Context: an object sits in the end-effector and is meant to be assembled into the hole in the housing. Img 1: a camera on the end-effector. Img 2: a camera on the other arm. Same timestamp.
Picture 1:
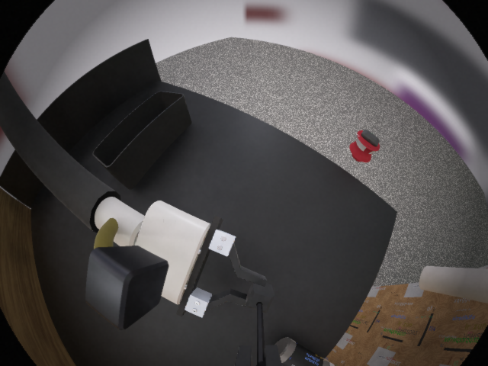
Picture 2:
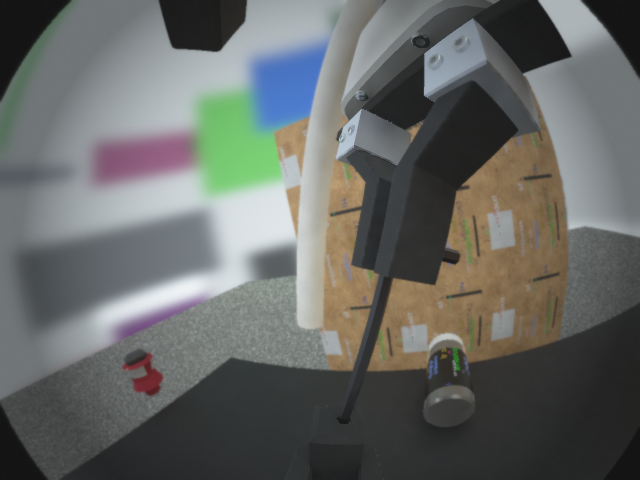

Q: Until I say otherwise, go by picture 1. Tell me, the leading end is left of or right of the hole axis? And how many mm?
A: 0 mm
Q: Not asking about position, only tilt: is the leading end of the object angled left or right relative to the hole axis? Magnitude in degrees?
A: 0°
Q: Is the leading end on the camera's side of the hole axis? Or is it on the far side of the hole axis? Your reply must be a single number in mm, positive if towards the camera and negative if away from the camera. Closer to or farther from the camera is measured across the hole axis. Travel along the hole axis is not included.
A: 0
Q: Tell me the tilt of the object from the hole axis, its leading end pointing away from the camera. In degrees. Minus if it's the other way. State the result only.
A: -14
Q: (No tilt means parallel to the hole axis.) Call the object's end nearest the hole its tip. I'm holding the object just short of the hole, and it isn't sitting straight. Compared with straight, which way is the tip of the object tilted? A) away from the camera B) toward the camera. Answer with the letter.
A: B
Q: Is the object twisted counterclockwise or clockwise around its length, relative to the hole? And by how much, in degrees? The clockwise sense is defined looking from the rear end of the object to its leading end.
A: 0°
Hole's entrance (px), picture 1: (259, 304)
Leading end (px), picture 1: (259, 305)
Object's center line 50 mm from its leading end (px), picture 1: (261, 356)
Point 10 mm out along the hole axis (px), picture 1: (259, 309)
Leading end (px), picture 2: (343, 416)
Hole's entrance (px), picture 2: (344, 419)
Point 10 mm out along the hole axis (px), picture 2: (345, 398)
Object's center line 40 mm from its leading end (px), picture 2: (379, 302)
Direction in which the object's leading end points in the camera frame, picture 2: [-0.22, 0.98, 0.01]
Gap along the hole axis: 1 mm
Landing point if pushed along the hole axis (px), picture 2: (343, 418)
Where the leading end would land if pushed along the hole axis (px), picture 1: (259, 304)
